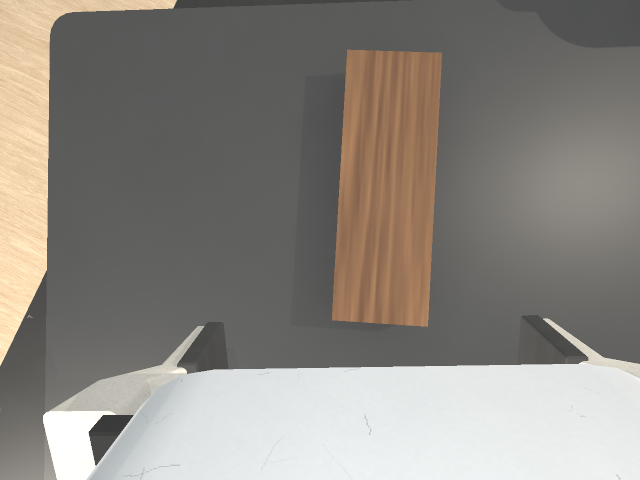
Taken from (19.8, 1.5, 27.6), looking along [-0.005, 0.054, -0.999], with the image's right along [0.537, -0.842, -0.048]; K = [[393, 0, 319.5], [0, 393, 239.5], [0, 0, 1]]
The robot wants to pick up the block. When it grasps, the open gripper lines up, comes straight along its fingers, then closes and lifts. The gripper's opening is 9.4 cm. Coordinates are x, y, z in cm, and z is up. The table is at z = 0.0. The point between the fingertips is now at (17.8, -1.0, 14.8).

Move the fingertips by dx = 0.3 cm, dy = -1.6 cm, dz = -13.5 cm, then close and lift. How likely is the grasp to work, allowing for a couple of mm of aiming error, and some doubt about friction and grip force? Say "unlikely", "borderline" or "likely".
likely
